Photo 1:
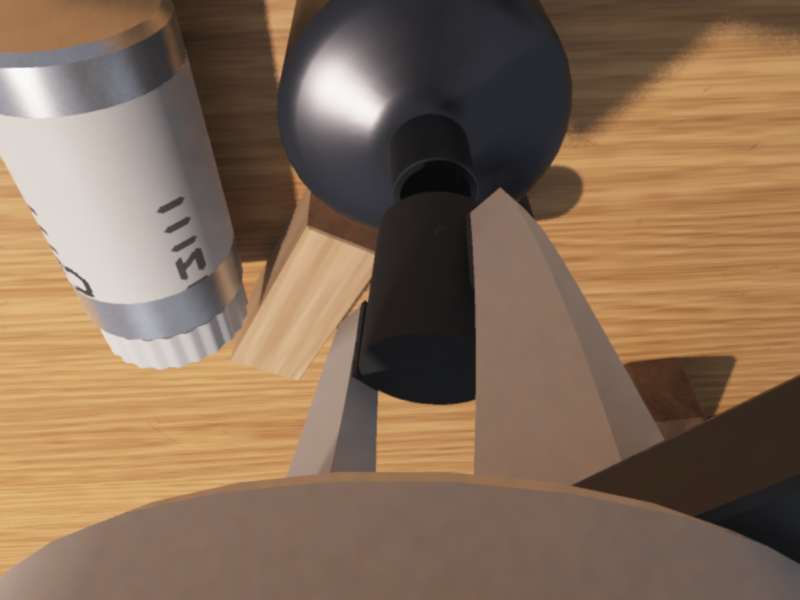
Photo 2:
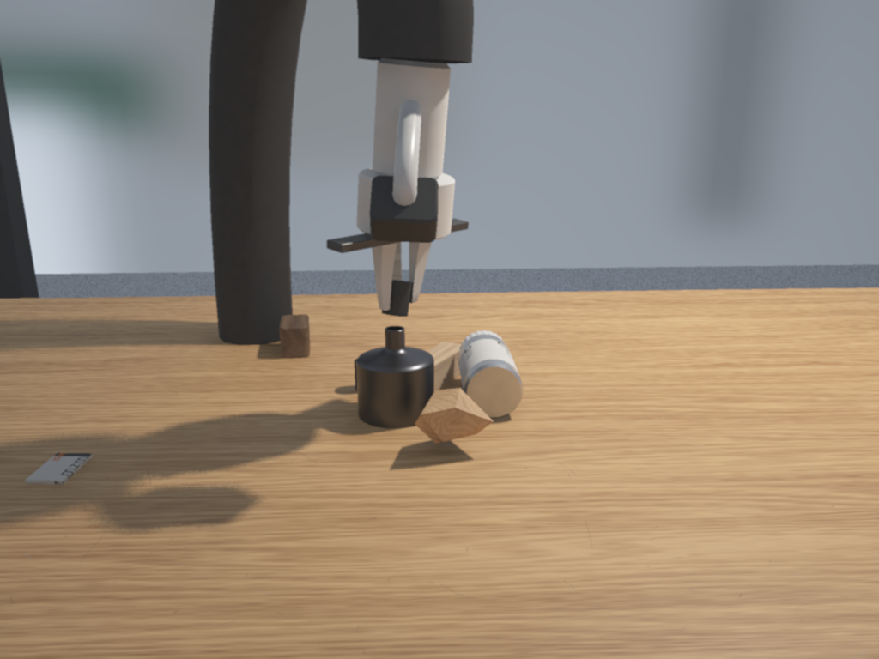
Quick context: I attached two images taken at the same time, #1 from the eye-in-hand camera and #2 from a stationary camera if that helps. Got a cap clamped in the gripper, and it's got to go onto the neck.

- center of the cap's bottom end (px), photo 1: (440, 235)
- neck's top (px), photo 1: (435, 196)
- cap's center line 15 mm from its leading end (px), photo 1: (434, 312)
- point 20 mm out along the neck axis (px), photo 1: (446, 276)
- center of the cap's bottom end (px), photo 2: (394, 314)
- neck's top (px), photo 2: (394, 328)
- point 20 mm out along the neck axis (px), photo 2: (394, 302)
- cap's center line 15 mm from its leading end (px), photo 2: (397, 294)
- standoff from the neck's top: 11 mm
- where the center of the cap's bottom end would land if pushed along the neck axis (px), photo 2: (394, 328)
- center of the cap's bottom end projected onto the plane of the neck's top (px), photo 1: (434, 195)

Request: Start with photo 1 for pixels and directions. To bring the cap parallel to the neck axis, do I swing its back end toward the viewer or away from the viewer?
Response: toward

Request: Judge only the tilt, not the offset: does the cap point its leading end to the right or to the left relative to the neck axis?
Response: right

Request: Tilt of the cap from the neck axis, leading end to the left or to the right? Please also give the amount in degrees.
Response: 8.7° right

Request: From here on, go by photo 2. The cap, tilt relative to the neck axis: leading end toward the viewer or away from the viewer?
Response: toward
